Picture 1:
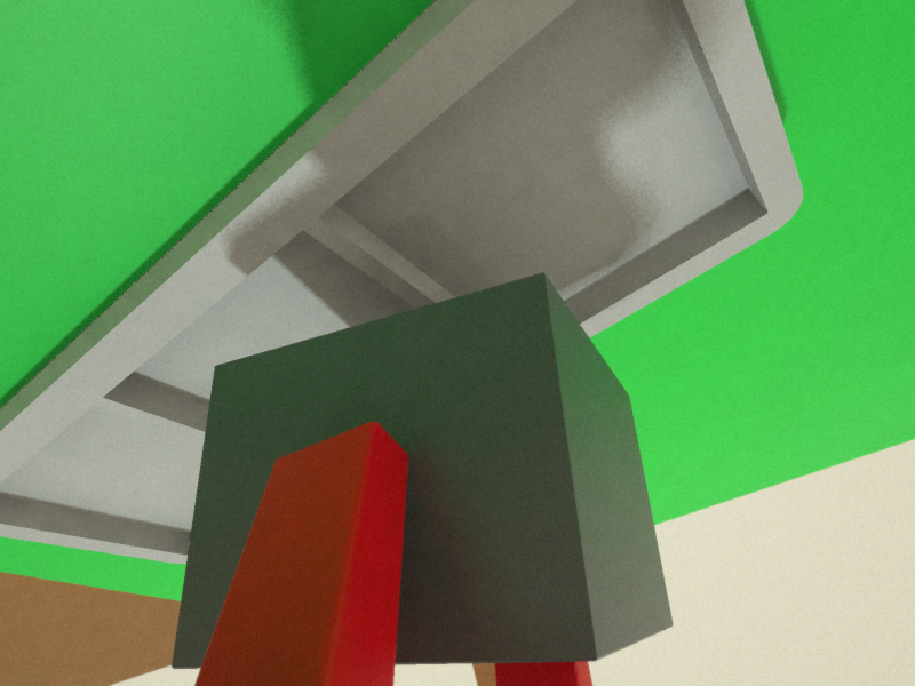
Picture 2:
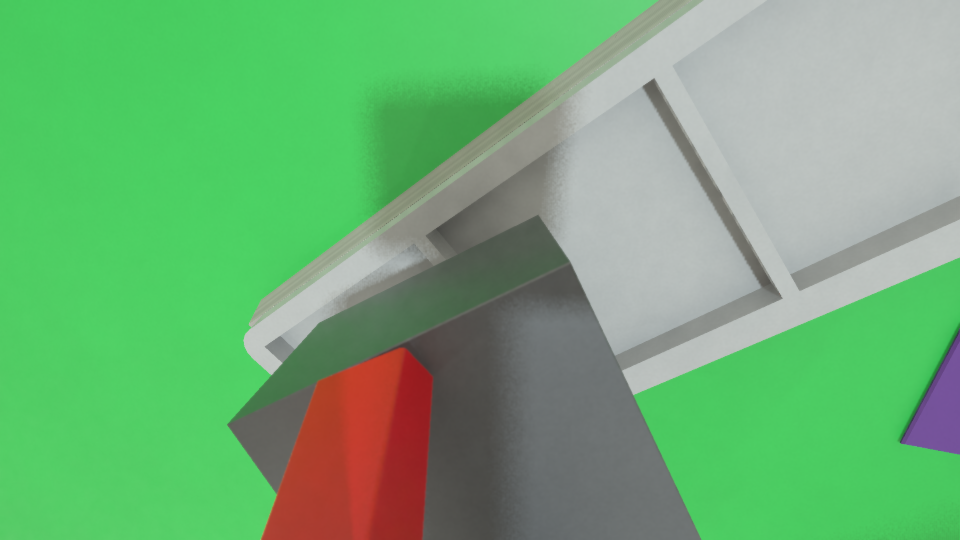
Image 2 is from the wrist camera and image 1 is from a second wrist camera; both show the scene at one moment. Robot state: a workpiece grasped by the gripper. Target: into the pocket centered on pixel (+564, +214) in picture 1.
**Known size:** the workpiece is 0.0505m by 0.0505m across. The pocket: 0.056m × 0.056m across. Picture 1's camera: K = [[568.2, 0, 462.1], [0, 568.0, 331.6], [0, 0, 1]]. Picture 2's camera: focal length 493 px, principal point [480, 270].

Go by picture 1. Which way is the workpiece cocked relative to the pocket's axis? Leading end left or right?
right
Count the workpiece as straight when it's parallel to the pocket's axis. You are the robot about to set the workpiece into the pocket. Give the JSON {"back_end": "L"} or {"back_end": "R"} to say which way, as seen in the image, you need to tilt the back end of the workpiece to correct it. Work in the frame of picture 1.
{"back_end": "R"}
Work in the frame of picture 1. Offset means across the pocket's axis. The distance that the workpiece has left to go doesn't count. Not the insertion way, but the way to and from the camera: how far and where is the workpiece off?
11.3 mm too far from the camera
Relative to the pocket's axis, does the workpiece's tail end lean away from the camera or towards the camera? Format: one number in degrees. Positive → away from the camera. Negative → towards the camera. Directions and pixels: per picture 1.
12.0
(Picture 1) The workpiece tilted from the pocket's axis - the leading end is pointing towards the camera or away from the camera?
towards
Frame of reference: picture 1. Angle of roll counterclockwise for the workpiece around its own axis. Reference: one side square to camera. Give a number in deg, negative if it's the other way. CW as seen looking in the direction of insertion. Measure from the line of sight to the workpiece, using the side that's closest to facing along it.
26.1
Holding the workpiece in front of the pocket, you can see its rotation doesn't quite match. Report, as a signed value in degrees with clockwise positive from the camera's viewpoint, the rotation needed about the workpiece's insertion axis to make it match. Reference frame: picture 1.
-9.9 degrees
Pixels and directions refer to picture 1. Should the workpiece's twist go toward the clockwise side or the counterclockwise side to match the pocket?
counterclockwise
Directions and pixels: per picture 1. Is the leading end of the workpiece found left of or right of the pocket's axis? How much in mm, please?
left, 26.9 mm
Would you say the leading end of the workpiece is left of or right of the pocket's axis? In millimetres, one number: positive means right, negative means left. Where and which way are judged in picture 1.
-26.9
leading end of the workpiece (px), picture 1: [447, 381]
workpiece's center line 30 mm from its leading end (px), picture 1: [456, 577]
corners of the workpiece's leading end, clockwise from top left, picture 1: [215, 364], [544, 271], [629, 394], [397, 438]
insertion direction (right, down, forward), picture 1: [-0.18, -0.75, 0.63]
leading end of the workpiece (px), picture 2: [481, 371]
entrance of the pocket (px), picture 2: [405, 373]
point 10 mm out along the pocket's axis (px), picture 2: [395, 400]
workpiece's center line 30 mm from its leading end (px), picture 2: [479, 459]
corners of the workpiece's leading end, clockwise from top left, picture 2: [319, 322], [538, 214], [635, 418], [433, 504]
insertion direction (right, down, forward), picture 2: [0.14, -0.48, 0.86]
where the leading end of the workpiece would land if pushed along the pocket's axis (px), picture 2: [490, 325]
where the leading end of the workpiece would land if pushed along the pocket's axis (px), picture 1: [431, 306]
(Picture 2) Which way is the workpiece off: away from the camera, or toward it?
toward
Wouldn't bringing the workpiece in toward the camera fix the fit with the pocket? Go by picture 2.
No
